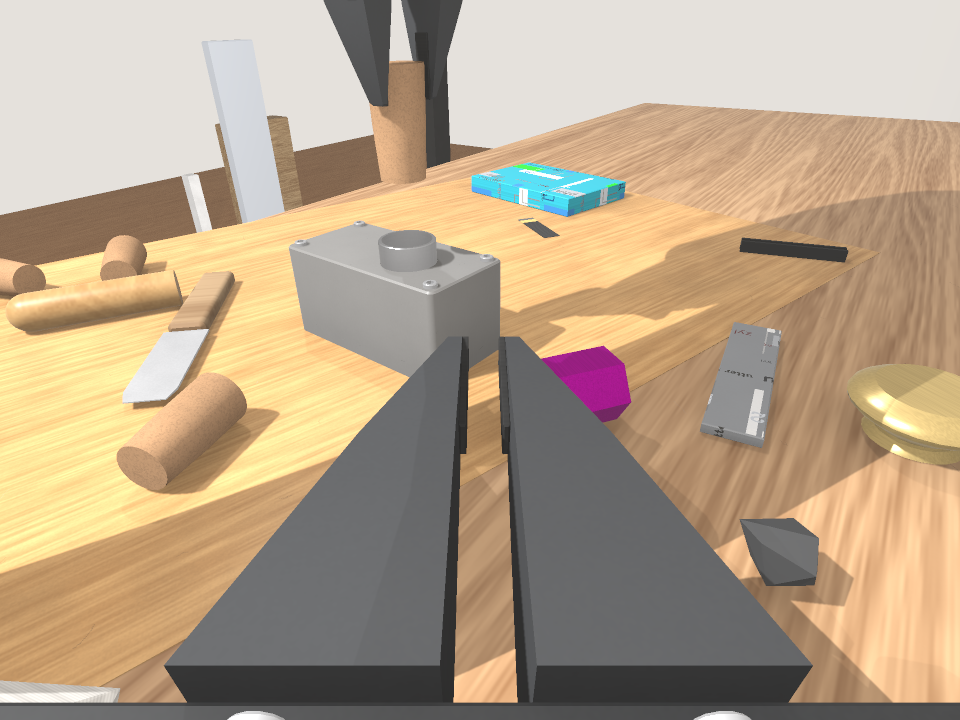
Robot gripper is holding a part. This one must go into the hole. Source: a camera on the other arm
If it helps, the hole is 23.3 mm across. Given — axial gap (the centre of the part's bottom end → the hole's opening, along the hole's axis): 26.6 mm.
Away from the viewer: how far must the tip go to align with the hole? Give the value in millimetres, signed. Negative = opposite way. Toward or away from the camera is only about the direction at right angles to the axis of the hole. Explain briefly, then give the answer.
Tip at (403, 178), hole at (407, 238)
Gap along the axis ≈ 26.6 mm
Pushed straight in, it lands at (408, 237)
Its miss has a component of 1.3 px away from the viewer
Scale that way ≈ 0.71 px/mm
Offset = 1.3 / 0.71 = 1.8 mm
Answer: -1.8

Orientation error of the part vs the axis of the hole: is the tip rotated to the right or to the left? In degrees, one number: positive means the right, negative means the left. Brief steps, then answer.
Tip at (403, 178)
30 mm back along its center line: (397, 103)
If it were straight, that would be at (397, 103)
The difference has a component of 0.0 px to the right
At about 2.46 px/mm, that's 0.0 / 2.46 = 0.0 mm
Its top leans asin(0.0 / 30) = 0° that way
Answer: 0
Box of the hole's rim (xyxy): [381, 230, 432, 247]
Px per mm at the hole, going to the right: 2.2
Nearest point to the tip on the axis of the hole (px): (402, 179)
